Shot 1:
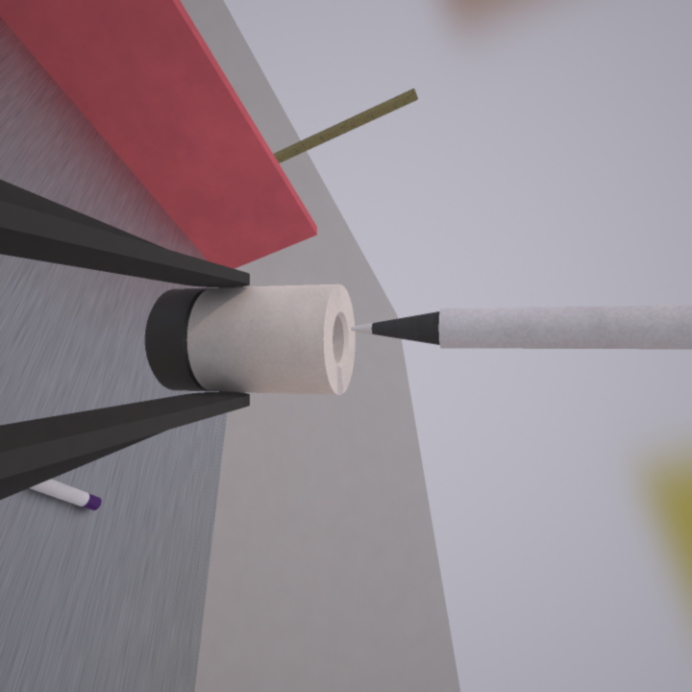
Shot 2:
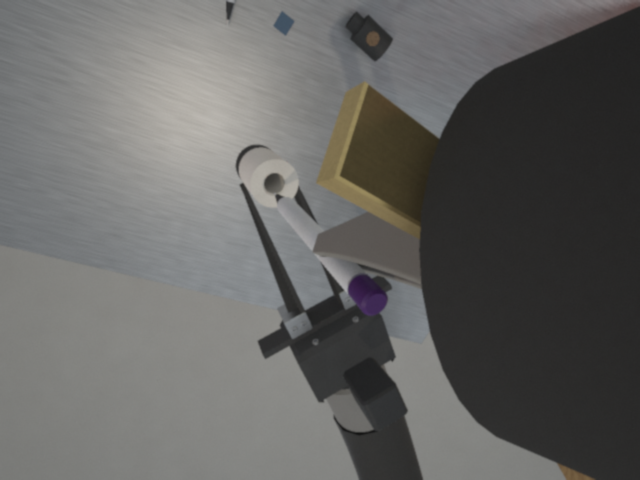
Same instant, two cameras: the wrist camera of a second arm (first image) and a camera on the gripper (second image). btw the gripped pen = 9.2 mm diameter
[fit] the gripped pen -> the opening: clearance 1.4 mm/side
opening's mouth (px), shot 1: (341, 339)
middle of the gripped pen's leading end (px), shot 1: (351, 328)
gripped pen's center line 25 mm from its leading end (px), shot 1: (457, 328)
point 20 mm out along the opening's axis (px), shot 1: (421, 339)
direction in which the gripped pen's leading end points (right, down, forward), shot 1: [-0.97, 0.00, 0.26]
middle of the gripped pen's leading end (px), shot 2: (274, 193)
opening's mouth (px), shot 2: (274, 183)
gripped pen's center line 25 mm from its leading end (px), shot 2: (287, 207)
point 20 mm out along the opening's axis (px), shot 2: (284, 194)
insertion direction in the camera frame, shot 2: [-0.37, -0.39, 0.85]
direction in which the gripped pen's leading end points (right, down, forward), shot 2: [-0.37, -0.39, 0.85]
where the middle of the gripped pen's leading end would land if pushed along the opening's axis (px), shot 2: (273, 191)
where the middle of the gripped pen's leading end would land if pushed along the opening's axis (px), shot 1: (336, 328)

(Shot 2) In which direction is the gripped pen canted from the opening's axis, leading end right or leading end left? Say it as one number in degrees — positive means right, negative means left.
0.0

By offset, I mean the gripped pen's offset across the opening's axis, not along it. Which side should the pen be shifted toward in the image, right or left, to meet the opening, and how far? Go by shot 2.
Right, 1.2 mm

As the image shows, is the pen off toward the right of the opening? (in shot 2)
No

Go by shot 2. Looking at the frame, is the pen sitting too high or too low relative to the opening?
Too low

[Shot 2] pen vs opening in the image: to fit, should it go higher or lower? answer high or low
high

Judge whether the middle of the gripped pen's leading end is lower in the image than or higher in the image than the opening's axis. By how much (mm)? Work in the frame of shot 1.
2.7 mm higher

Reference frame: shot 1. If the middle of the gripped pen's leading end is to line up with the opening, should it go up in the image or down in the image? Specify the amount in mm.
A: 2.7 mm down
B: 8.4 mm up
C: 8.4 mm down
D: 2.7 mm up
A
